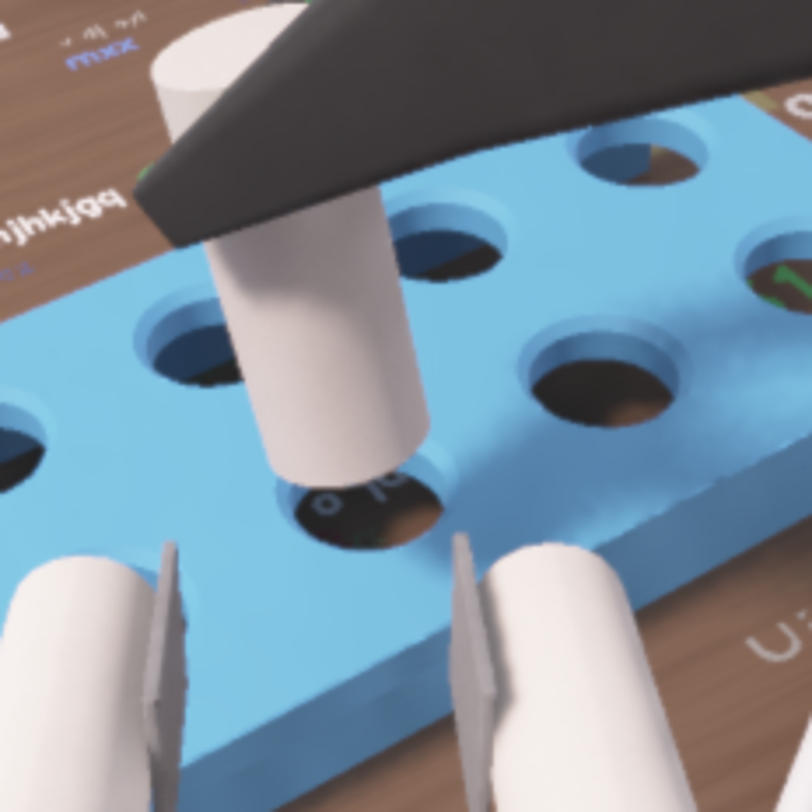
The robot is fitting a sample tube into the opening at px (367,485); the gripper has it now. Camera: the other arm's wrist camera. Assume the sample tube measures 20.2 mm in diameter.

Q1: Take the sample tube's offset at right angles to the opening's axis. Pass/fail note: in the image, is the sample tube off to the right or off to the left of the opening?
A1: Off to the left
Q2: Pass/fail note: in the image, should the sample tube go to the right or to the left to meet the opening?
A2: To the right
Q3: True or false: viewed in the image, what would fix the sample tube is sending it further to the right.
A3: True
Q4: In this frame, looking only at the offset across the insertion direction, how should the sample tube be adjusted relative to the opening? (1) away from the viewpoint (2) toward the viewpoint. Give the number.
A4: 1
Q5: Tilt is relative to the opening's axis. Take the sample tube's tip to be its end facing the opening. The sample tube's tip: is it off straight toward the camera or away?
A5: Toward, by 9°.
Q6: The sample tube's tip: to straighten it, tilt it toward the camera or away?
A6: Away, by 9°.
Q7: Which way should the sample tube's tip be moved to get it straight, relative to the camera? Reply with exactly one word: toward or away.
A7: away
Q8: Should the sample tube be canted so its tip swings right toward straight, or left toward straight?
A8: Left
